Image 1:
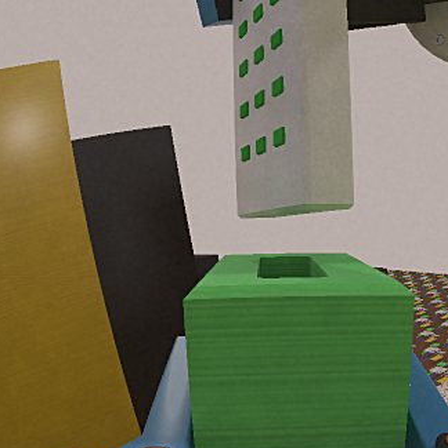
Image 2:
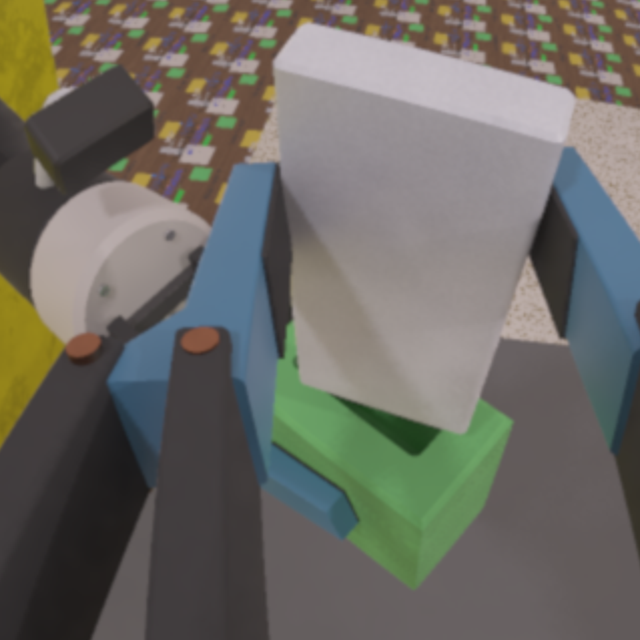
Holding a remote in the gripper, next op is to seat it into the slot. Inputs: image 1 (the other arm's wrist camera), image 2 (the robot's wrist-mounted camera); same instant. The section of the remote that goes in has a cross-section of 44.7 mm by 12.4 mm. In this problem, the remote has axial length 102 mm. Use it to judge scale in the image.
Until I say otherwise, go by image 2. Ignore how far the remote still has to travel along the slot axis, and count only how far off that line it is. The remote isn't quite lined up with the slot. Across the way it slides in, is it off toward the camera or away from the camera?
toward
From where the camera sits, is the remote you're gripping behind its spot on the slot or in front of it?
In front
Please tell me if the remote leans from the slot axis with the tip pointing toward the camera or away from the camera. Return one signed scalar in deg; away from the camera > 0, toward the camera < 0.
0.9
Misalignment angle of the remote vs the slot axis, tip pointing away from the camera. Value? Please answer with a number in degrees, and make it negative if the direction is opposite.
0.9
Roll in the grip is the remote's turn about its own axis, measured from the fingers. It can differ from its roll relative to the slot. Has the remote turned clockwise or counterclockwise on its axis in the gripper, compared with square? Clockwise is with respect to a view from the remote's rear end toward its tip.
clockwise
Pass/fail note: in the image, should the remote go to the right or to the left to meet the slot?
To the left
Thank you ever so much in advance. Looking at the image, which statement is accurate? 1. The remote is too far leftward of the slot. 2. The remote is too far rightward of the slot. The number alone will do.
2
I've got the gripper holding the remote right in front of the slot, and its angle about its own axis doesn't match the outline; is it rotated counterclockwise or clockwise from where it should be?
It's rotated 21.6° counterclockwise from where it should be.
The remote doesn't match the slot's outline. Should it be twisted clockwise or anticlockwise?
clockwise
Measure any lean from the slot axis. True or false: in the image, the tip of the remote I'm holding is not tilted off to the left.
False
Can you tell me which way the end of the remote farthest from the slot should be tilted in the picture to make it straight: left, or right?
Left
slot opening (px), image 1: (288, 265)
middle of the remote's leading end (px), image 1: (288, 213)
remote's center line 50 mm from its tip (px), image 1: (282, 26)
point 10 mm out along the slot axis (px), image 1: (288, 222)
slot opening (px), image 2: (366, 392)
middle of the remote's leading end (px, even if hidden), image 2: (387, 390)
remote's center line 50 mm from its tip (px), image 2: (400, 277)
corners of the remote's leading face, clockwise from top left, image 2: (317, 348), (472, 397), (462, 432), (302, 381)
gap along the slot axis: 12 mm
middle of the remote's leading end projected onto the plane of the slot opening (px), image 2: (387, 410)
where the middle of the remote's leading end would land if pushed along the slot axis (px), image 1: (288, 261)
